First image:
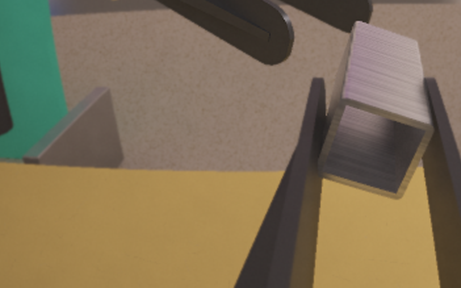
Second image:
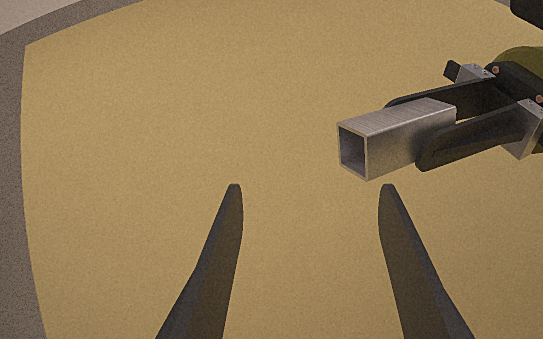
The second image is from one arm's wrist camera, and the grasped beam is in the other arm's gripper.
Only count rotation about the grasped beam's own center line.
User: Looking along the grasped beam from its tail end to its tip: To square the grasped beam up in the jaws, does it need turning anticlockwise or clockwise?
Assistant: Anticlockwise
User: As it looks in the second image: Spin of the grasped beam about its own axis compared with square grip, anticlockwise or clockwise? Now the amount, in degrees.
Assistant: 19 degrees anticlockwise
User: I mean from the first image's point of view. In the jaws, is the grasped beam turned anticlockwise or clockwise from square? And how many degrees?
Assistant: 19 degrees clockwise
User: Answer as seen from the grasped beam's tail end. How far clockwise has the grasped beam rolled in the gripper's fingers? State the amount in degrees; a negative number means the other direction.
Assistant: +19
